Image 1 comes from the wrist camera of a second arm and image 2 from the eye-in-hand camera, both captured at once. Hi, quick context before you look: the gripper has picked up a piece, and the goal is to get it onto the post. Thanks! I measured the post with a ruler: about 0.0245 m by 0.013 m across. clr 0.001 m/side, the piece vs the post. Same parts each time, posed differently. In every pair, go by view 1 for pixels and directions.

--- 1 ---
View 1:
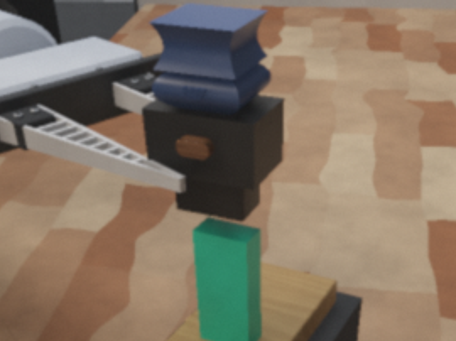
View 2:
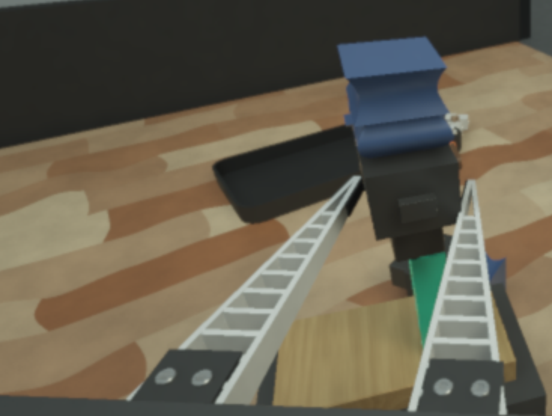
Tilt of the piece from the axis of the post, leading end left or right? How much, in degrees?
0 degrees
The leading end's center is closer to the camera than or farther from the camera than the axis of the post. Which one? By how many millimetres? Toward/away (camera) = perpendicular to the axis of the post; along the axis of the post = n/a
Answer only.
farther, 6.1 mm
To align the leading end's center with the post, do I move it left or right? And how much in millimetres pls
right, 2.9 mm
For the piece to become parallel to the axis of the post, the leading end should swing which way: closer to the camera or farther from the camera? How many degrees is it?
0 degrees

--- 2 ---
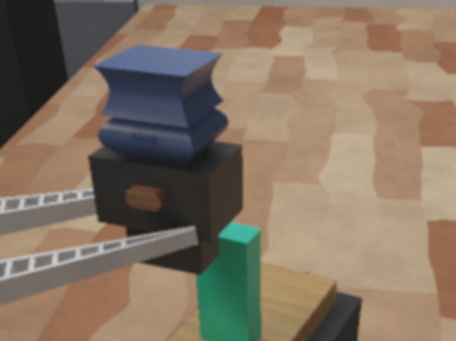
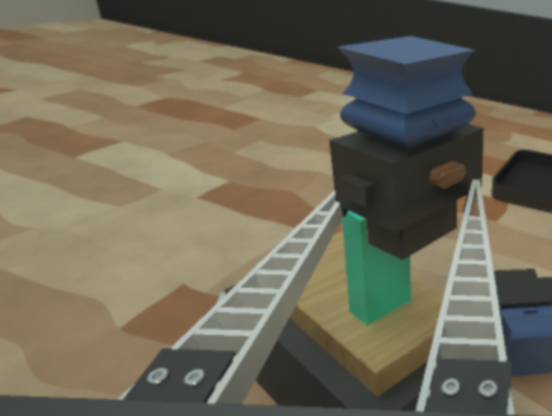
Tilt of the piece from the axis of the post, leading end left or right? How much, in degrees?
left, 1 degree
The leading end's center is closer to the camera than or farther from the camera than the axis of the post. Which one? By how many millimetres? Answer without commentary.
closer, 23.0 mm
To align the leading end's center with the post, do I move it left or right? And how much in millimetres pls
right, 20.6 mm
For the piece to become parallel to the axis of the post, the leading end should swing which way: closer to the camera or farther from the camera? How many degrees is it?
farther, 2 degrees

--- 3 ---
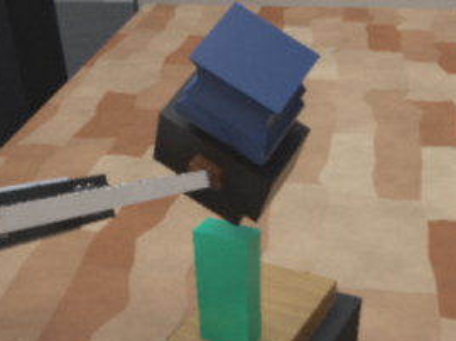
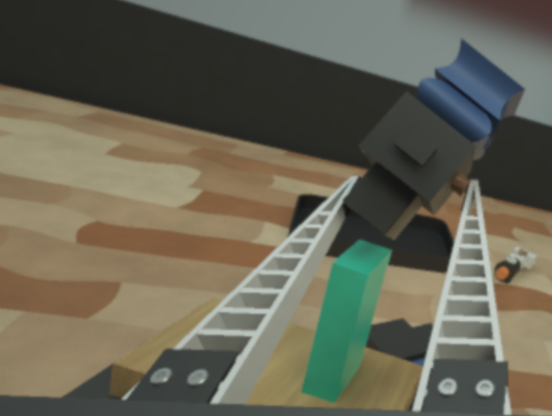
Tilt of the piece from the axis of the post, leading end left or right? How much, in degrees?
left, 12 degrees
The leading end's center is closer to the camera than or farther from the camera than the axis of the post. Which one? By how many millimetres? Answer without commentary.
farther, 1.9 mm
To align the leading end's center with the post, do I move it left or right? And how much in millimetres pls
right, 3.5 mm
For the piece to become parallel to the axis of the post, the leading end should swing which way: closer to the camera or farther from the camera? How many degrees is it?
closer, 30 degrees

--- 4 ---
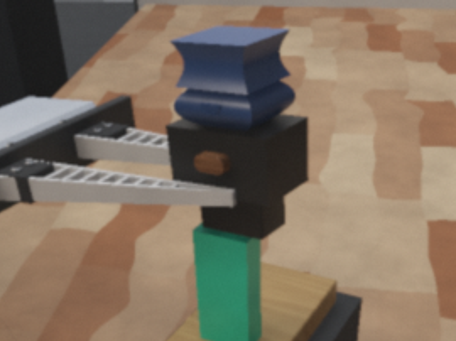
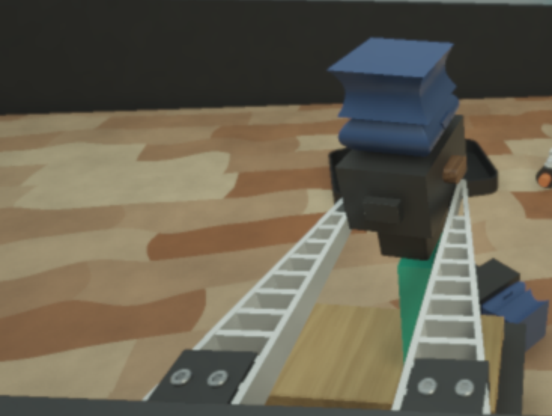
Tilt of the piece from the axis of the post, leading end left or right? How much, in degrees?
right, 3 degrees
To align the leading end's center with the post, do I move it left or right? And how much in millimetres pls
left, 6.9 mm
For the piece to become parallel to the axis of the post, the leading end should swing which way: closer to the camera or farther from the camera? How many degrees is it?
farther, 5 degrees

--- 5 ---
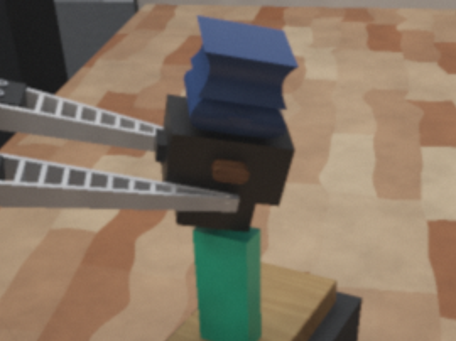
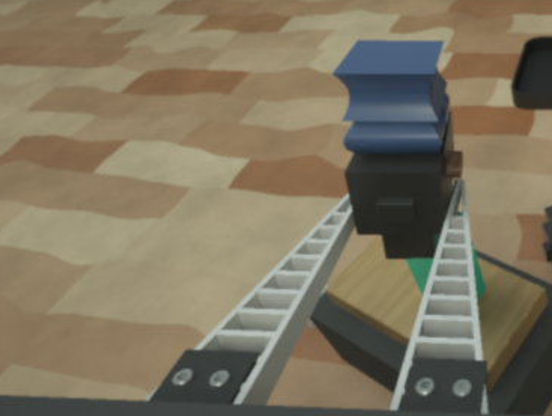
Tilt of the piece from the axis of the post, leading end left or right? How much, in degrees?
left, 13 degrees
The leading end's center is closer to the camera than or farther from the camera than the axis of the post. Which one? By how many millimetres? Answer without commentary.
farther, 3.7 mm
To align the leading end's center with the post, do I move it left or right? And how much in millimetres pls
right, 5.9 mm
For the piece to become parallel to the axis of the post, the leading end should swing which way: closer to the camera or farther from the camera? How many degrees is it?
closer, 7 degrees
